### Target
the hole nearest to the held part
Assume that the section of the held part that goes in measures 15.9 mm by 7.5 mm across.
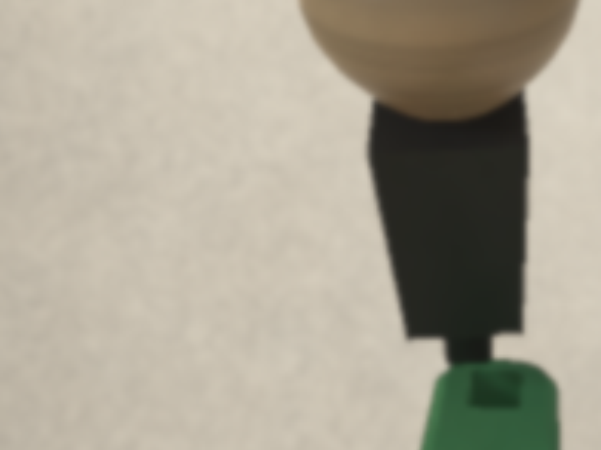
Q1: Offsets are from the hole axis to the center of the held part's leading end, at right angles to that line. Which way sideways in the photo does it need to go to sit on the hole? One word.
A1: right
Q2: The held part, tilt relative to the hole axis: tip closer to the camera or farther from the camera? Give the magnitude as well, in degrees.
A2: farther, 20°
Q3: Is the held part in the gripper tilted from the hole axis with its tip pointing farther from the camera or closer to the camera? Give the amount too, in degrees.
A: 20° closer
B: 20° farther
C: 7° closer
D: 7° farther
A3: B
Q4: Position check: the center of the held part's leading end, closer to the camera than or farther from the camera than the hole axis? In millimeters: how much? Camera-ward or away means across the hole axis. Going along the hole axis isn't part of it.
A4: farther, 8 mm
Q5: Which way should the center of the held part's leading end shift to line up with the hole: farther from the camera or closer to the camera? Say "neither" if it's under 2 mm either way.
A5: closer
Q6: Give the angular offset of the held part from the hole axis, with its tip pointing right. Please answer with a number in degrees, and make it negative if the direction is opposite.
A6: +5
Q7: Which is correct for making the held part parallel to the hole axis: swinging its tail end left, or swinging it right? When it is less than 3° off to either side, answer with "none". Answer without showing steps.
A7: right
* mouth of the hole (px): x=495, y=388
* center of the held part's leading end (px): x=468, y=334
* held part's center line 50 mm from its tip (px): x=444, y=30
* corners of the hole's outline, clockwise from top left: x=471, y=369, x=522, y=371, x=521, y=409, x=465, y=407
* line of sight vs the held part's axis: 52°
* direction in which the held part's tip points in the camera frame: [0.02, 0.77, 0.63]
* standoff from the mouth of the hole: 6 mm
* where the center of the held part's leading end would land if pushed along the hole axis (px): x=467, y=370
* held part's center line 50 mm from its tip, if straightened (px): x=478, y=0
